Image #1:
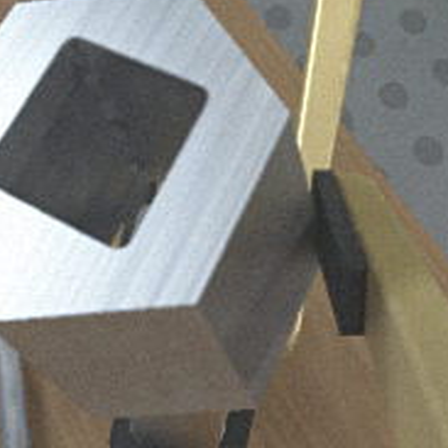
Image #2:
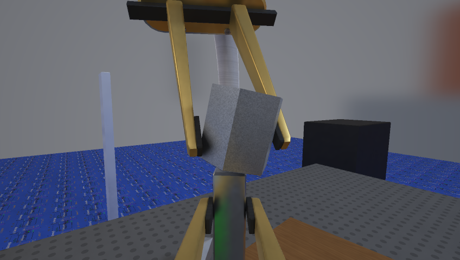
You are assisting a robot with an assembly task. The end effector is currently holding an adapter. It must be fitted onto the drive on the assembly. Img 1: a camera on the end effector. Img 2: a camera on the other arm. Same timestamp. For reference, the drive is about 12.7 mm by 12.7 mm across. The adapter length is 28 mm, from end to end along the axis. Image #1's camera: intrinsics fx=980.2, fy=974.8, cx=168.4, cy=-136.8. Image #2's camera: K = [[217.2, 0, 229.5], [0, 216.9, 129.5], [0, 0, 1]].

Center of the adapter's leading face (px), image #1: (173, 267)
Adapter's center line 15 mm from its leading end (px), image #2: (241, 124)
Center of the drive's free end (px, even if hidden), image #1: (185, 281)
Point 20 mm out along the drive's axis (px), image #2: (230, 118)
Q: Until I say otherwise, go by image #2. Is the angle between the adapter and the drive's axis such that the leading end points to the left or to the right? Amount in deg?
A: 11.8° left
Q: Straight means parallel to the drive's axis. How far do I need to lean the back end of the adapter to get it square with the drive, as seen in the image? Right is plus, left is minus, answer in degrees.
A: -11.8°
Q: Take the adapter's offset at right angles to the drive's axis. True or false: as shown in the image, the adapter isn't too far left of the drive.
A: True
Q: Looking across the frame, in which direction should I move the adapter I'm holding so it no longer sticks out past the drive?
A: To the left.
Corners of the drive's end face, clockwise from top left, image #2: (218, 163), (244, 164), (243, 173), (215, 172)
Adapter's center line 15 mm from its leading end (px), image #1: (135, 203)
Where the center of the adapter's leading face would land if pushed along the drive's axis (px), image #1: (173, 275)
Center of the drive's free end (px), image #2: (230, 168)
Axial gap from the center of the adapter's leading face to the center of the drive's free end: 2.8 mm
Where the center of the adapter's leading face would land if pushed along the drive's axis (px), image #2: (233, 168)
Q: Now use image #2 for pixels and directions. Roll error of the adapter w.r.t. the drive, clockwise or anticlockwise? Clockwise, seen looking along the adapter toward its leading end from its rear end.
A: Clockwise
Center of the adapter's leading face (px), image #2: (233, 161)
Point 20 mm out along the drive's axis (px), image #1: (185, 211)
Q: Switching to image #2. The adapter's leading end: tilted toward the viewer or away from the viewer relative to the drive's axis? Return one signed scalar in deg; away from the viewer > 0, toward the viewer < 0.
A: +0.9
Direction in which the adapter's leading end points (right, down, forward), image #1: [0.21, 0.65, 0.73]
